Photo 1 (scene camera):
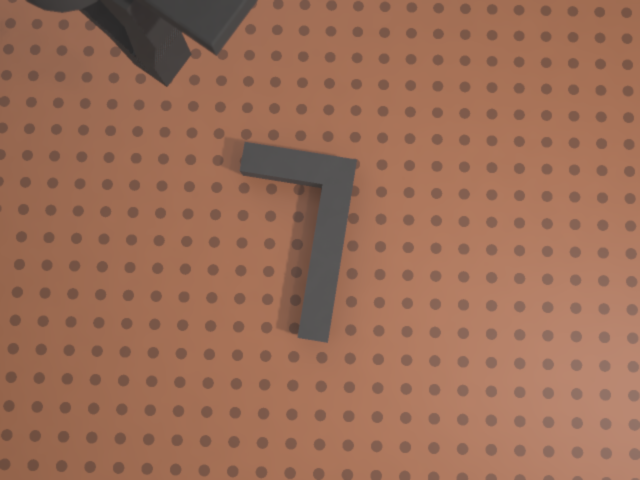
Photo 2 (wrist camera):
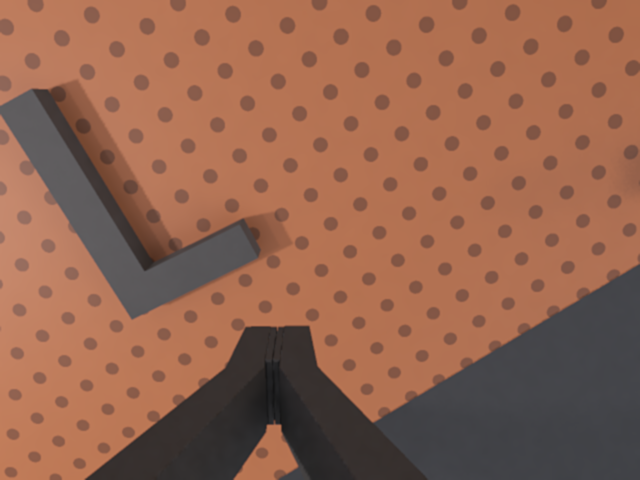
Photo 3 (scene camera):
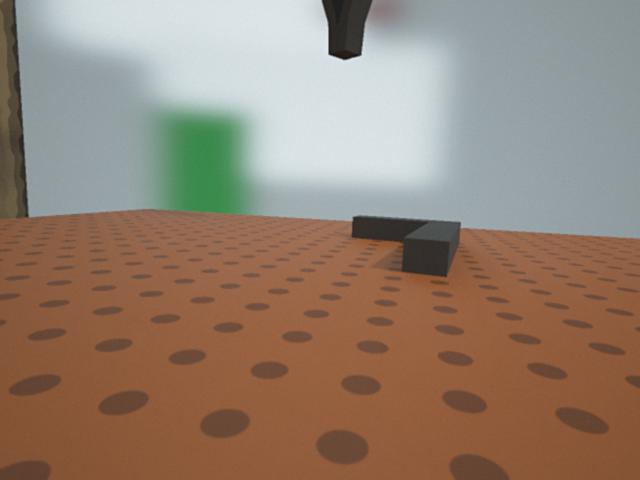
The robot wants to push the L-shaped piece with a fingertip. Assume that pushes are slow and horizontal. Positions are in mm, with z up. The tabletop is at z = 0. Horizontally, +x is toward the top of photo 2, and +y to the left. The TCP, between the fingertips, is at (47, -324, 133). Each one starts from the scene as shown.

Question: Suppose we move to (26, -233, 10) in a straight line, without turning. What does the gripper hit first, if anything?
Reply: The L-shaped piece

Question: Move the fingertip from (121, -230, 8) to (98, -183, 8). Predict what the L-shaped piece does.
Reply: It slides, and turns counterclockwise by about 25° (seen from above).

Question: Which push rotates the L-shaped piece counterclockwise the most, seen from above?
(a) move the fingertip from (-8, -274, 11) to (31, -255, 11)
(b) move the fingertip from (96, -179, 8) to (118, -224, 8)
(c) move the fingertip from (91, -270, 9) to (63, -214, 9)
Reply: (c)
